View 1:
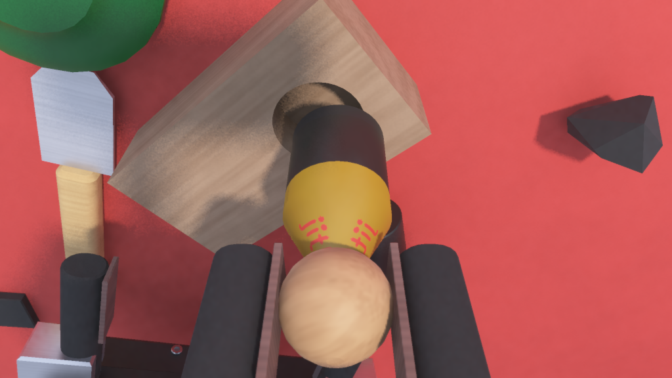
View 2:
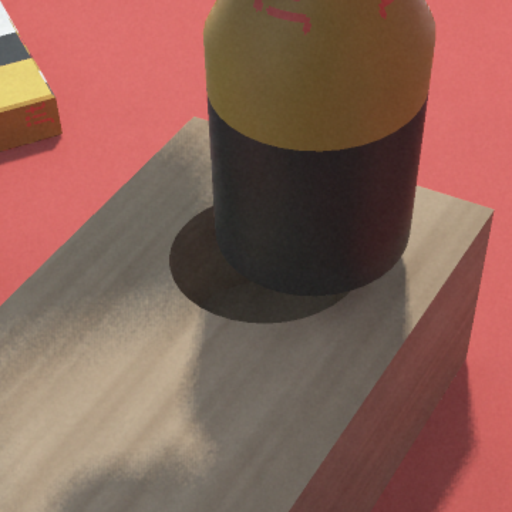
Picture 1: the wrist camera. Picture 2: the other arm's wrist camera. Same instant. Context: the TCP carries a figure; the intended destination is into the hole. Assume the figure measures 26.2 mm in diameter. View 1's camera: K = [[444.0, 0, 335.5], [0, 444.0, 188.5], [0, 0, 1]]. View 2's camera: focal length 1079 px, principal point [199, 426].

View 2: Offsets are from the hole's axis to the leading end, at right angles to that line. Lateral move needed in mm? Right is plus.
-6.2 mm
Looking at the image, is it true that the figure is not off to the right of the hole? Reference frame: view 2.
No
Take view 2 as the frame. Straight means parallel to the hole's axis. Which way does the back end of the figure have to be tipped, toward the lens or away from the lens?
Away from the lens
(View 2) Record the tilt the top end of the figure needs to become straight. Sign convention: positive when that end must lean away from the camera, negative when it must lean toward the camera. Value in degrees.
3.4°
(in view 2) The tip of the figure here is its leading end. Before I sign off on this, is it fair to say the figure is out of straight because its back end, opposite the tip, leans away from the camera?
No
